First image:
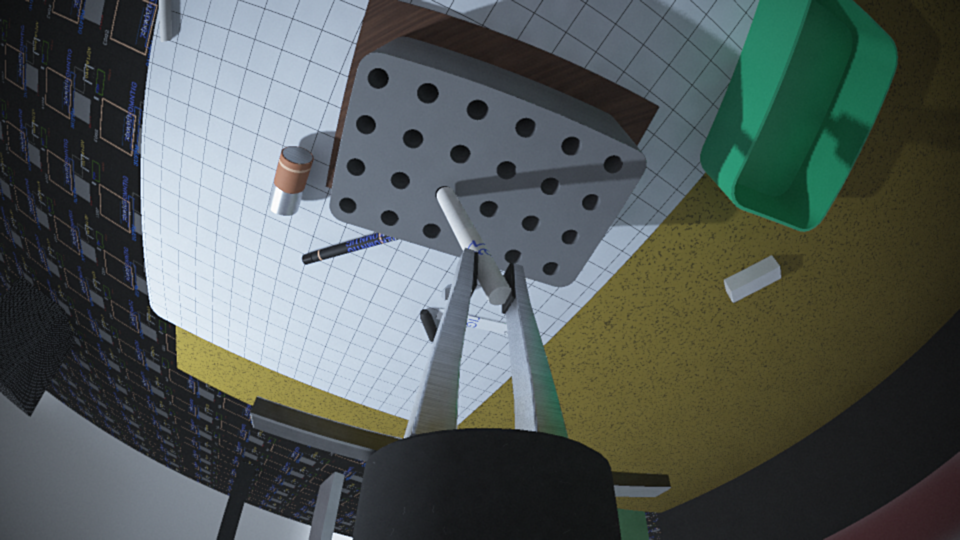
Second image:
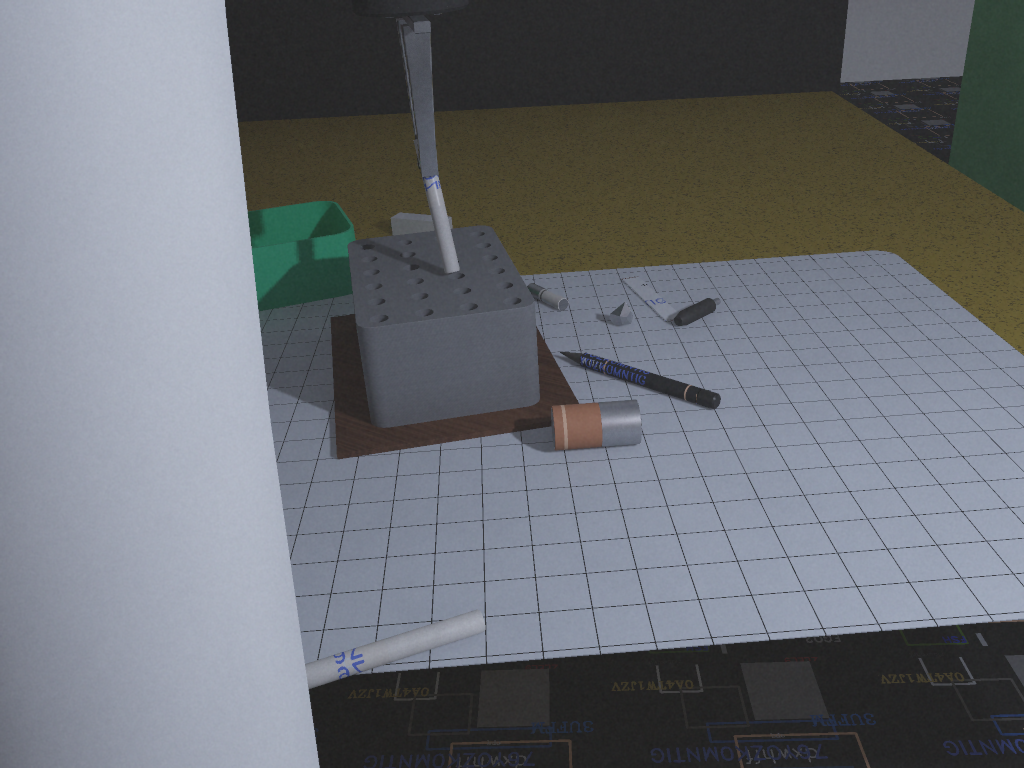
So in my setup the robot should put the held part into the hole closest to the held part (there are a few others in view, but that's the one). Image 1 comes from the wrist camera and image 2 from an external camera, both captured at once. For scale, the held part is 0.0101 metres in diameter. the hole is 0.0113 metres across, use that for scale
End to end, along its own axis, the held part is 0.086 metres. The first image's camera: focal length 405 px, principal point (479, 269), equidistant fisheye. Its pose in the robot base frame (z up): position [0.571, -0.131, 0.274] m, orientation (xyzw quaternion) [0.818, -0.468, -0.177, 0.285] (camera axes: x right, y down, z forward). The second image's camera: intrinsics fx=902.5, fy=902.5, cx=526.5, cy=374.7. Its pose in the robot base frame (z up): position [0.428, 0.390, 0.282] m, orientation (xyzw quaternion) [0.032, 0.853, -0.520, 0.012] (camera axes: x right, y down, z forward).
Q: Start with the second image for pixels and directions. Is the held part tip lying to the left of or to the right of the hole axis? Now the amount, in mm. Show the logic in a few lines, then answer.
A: Tip at (452, 272), hole at (456, 276)
Gap along the axis ≈ 3.2 mm
Pushed straight in, it lands at (453, 276)
Its miss has a component of 3.3 px left
Scale that way ≈ 1.54 px/mm
Offset = 3.3 / 1.54 = 2.1 mm
=> Left, 2.1 mm
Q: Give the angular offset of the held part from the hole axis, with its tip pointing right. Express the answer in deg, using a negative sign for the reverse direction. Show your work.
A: Tip at (452, 272)
50 mm back along its center line: (434, 195)
If it were straight, that would be at (445, 196)
The difference has a component of 10.6 px left
At about 1.58 px/mm, that's 10.6 / 1.58 = 6.7 mm
Its back end leans asin(6.7 / 50) = 8° that way, so its tip points right
=> 8
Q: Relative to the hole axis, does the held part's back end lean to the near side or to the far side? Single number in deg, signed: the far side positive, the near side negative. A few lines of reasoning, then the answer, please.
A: If it were straight, the held part would be seen about 70° from end-on
It's seen about 88° from end-on
Its back end leans 88 - 70 = 18° to the far side, so its tip points to the near side
=> 18
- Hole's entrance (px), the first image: (445, 194)
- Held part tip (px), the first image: (445, 194)
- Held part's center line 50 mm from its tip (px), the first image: (472, 244)
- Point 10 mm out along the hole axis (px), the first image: (443, 203)
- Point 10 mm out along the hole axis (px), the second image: (454, 261)
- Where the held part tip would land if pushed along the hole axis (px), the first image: (445, 191)
